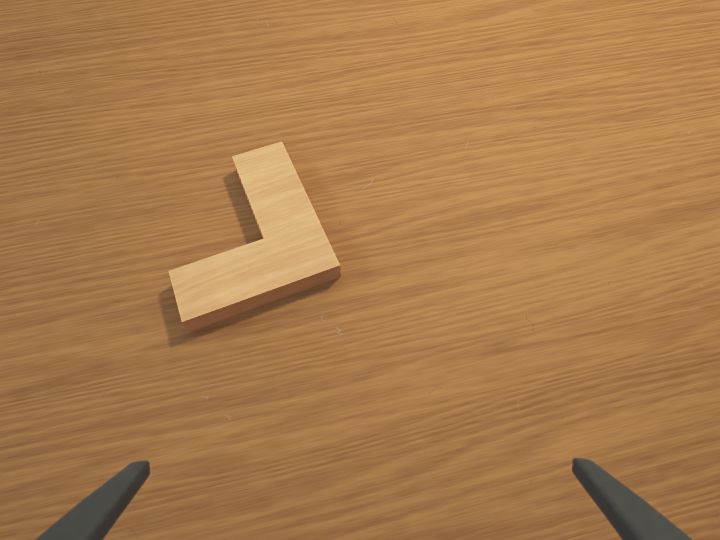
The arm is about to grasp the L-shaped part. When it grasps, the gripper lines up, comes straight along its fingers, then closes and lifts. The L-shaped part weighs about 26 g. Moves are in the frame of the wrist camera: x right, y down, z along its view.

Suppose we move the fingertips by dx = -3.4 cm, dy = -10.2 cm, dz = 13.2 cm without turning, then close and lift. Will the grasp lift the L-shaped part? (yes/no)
no

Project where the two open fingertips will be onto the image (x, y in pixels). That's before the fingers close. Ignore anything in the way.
[192, 154] and [388, 153]

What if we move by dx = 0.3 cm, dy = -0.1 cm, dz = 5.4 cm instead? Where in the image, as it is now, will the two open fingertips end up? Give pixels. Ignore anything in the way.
[228, 400] and [513, 398]

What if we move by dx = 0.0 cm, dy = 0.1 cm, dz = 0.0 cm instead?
[149, 473] and [572, 470]

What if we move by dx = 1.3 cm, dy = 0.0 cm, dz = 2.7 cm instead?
[235, 430] and [576, 428]

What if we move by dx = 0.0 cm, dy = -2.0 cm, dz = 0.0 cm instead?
[149, 381] and [572, 379]
